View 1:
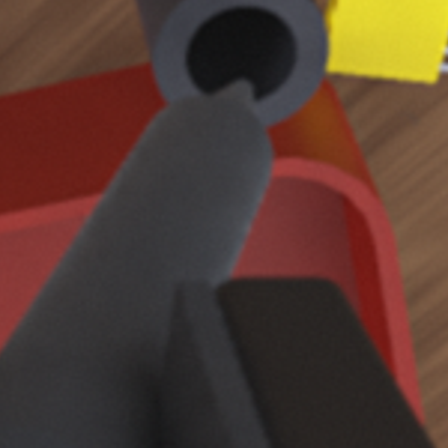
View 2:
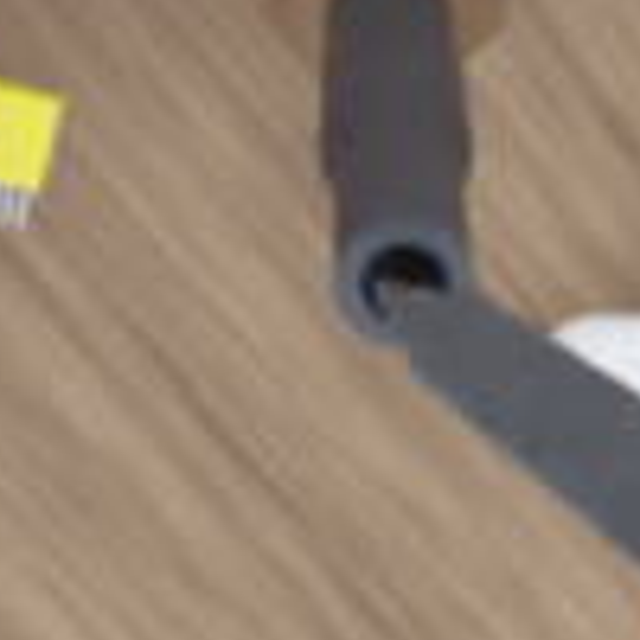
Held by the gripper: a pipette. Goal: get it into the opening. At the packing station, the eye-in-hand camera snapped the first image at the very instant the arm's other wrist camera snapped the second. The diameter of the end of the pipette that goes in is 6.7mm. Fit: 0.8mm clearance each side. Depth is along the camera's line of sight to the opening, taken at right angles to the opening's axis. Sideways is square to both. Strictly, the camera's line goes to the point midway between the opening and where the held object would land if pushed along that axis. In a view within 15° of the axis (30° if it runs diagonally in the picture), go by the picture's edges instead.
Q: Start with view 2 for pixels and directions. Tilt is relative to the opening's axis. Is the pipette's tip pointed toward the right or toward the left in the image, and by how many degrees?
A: Toward the left, 16°
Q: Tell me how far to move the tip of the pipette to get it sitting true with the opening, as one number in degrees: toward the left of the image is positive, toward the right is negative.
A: -16°
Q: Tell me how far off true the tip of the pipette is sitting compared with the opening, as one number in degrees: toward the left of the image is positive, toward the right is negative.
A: 16°
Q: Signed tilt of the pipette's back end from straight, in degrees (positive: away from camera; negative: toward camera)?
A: -13°
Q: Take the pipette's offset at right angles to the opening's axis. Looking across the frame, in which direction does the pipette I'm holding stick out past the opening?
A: To the left.
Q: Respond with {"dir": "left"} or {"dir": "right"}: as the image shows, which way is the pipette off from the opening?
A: {"dir": "left"}
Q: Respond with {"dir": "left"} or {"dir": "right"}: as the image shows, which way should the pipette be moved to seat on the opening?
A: {"dir": "right"}
